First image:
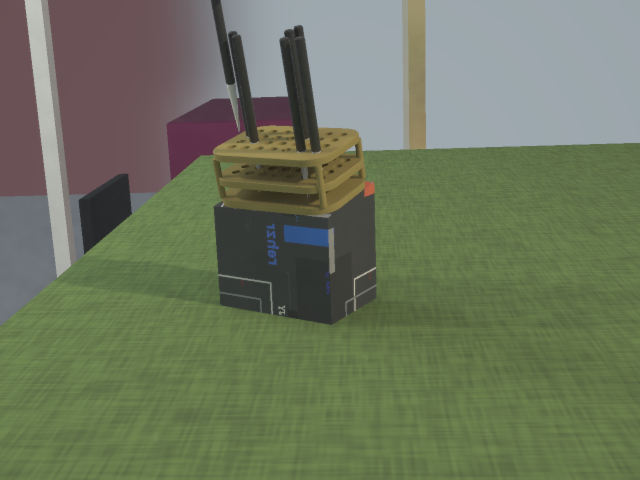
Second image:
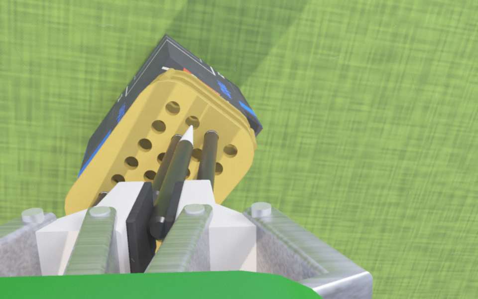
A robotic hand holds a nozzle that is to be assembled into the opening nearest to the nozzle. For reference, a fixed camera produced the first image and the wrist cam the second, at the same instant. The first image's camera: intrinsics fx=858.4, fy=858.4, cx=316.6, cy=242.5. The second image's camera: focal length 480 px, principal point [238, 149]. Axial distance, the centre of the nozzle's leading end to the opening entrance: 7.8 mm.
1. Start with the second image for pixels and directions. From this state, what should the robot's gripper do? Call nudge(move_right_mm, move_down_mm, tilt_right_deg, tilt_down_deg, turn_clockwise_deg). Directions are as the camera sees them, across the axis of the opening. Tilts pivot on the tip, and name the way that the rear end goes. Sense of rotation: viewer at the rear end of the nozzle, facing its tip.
nudge(-0.2, 0.0, 0, 0, 0)

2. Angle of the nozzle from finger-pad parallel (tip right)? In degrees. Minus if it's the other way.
0.0
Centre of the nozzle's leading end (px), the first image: [239, 131]
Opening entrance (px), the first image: [241, 141]
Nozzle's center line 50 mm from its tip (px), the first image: [227, 63]
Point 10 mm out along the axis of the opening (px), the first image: [239, 128]
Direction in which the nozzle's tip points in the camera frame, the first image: [0.14, 0.90, 0.40]
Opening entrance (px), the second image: [192, 123]
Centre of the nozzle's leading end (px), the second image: [191, 126]
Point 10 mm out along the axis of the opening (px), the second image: [190, 127]
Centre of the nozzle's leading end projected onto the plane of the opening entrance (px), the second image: [192, 122]
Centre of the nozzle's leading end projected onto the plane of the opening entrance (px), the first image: [241, 141]

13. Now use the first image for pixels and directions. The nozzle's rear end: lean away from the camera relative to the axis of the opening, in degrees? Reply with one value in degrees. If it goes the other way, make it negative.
0.1
